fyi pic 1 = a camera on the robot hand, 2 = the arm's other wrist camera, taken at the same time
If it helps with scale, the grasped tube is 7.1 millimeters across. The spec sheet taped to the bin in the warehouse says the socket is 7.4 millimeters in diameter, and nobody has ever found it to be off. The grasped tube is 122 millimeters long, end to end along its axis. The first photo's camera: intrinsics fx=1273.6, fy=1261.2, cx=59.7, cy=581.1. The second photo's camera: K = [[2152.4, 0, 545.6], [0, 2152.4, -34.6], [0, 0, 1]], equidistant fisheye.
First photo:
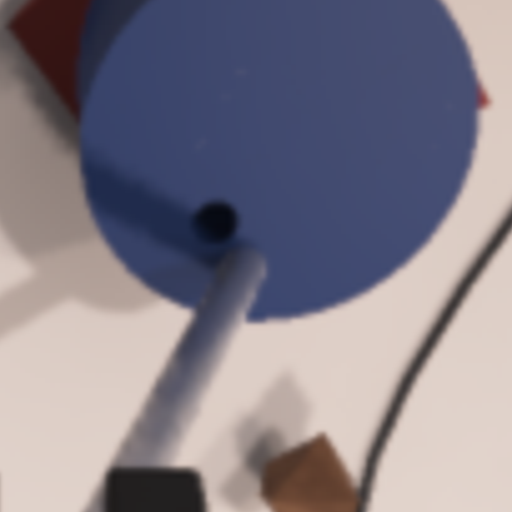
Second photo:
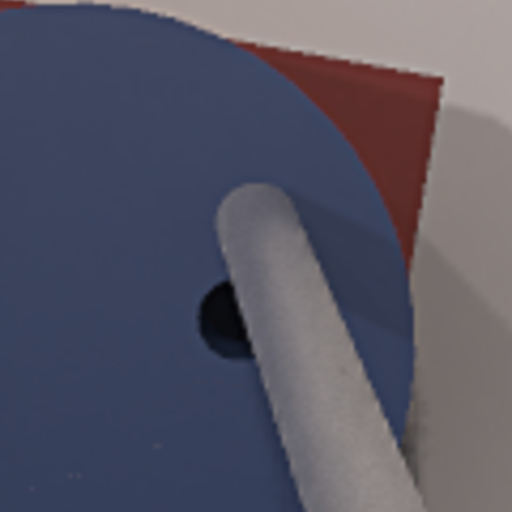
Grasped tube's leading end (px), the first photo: [244, 267]
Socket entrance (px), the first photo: [215, 222]
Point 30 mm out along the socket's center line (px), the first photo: [232, 322]
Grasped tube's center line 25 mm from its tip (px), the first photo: [211, 331]
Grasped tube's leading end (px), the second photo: [256, 221]
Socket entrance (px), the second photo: [239, 319]
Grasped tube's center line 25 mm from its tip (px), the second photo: [294, 326]
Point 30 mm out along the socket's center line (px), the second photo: [230, 352]
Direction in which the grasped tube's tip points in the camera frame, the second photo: [-0.24, -0.21, 0.95]
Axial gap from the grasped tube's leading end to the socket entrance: 1.3 mm
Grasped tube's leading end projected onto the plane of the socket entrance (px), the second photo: [256, 221]
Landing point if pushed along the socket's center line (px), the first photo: [243, 263]
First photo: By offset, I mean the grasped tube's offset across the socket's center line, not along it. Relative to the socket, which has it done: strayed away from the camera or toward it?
away
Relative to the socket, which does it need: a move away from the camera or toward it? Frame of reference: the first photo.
toward
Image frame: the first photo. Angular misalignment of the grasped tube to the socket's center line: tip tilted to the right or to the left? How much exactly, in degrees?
15° right
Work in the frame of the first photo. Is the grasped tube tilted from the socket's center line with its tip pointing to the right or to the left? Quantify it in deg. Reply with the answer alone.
15° right
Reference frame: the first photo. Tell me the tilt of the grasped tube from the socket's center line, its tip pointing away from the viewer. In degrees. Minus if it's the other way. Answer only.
+11
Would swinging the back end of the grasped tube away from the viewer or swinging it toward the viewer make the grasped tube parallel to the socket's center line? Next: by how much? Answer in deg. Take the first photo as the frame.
11° away
